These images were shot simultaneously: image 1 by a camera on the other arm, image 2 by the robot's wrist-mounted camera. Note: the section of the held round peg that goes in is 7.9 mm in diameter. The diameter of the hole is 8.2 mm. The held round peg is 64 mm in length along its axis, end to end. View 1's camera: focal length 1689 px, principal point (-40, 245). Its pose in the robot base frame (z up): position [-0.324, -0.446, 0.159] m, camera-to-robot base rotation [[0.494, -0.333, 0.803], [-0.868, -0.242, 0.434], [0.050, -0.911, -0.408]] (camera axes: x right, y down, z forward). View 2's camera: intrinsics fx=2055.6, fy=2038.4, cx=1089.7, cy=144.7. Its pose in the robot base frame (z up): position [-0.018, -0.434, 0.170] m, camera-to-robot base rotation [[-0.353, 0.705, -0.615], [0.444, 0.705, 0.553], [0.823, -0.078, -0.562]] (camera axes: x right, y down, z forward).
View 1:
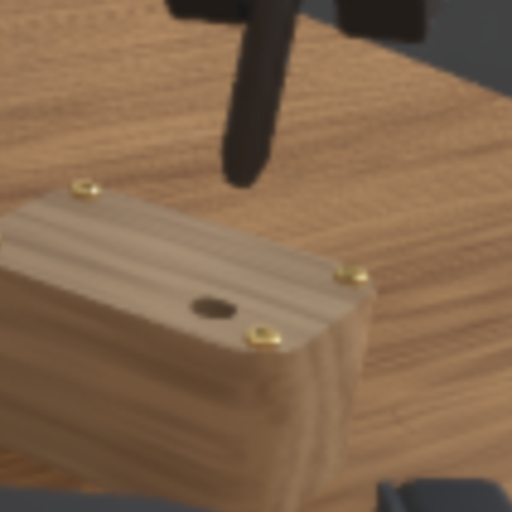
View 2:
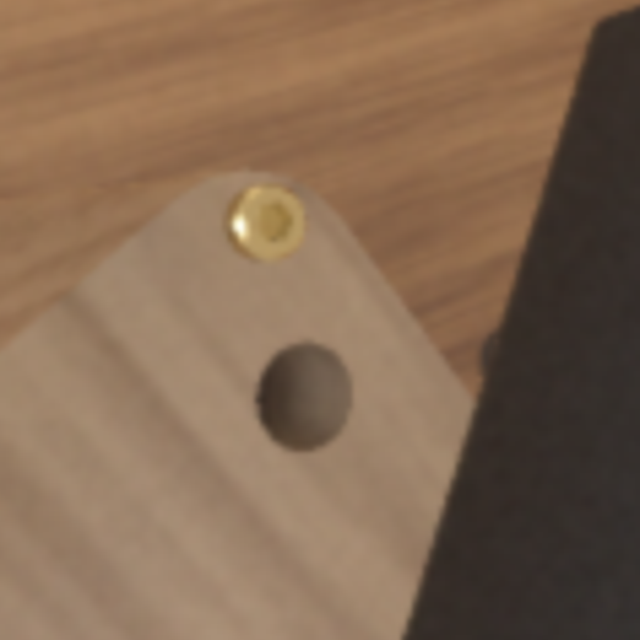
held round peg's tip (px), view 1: (239, 182)
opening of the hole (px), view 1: (212, 308)
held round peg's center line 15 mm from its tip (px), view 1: (256, 95)
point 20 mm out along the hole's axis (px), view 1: (226, 198)
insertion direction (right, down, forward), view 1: [-0.05, 0.91, 0.41]
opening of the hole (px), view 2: (305, 397)
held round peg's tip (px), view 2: (508, 362)
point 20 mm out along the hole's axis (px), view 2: (482, 394)
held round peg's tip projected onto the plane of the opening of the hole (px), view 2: (294, 367)
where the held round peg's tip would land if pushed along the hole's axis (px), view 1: (222, 314)

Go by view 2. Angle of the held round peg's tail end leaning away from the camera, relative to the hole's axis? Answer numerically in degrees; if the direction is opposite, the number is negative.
-3

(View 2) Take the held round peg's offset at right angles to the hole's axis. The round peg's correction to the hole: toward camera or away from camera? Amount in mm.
Away from camera, 1.0 mm.

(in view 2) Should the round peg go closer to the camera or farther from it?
Farther

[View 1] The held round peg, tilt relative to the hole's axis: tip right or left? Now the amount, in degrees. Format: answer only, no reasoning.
3 deg left

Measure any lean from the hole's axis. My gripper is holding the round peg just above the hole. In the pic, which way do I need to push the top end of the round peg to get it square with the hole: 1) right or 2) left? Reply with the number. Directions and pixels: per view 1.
2
